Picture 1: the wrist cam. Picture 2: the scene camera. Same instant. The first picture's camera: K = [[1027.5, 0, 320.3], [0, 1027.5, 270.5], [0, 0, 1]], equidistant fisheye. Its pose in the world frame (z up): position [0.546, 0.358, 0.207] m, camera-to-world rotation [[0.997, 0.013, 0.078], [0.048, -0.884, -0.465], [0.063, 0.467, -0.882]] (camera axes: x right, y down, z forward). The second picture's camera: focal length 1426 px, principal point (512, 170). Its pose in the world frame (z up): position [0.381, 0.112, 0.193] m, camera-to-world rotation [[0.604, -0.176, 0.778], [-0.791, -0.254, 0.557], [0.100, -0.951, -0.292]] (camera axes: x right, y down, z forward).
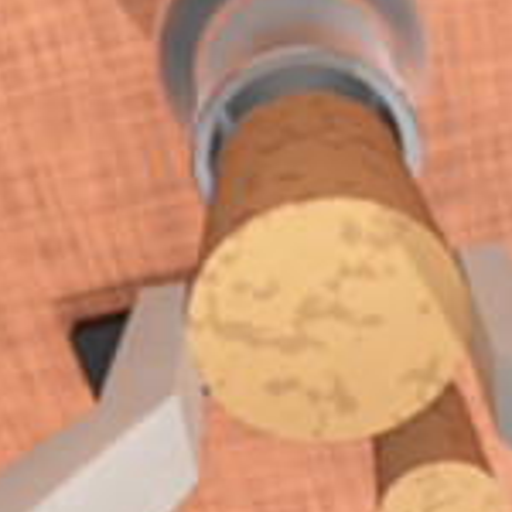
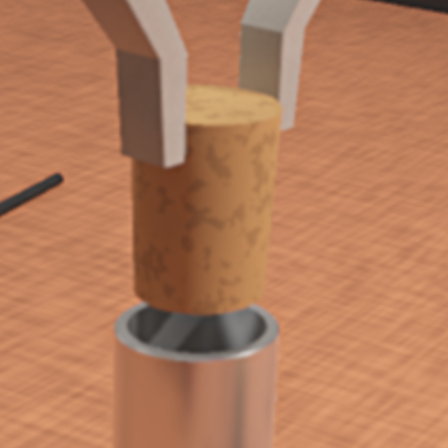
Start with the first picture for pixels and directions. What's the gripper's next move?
It's lined up and straight, so push it straight in.
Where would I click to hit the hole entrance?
(306, 158)
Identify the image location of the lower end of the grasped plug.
(308, 181)
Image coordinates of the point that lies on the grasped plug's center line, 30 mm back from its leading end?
(324, 294)
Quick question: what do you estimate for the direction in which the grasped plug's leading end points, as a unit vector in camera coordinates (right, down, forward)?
[-0.06, -0.47, 0.88]
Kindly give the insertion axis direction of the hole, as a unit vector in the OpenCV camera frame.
[-0.06, -0.47, 0.88]
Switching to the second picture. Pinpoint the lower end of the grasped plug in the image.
(199, 288)
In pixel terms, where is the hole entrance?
(197, 324)
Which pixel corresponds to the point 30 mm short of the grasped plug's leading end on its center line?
(205, 139)
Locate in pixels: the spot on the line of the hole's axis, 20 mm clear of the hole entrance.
(201, 228)
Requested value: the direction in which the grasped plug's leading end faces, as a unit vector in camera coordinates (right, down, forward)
[-0.10, 0.95, 0.29]
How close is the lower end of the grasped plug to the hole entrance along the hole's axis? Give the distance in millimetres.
7.6 mm
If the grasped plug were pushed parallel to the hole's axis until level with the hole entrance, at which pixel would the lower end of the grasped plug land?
(198, 324)
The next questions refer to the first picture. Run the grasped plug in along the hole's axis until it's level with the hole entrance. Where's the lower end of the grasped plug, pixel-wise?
(306, 159)
